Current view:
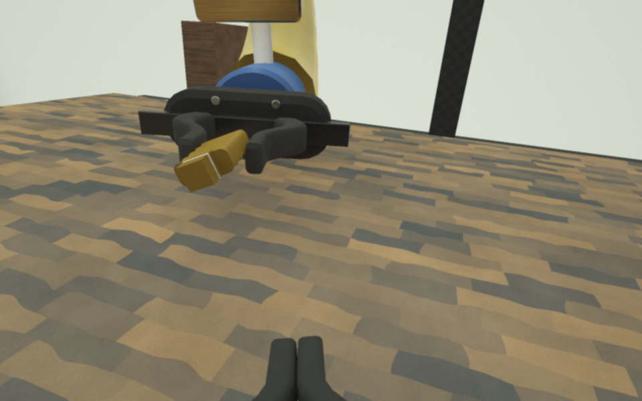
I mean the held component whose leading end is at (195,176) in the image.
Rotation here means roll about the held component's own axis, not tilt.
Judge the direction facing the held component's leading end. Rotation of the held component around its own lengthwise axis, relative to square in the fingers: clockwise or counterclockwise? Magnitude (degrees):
counterclockwise, 23 deg
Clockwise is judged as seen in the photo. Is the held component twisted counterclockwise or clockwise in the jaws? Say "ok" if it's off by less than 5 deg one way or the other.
counterclockwise
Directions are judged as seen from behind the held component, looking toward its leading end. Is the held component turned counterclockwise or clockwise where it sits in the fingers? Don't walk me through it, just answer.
clockwise
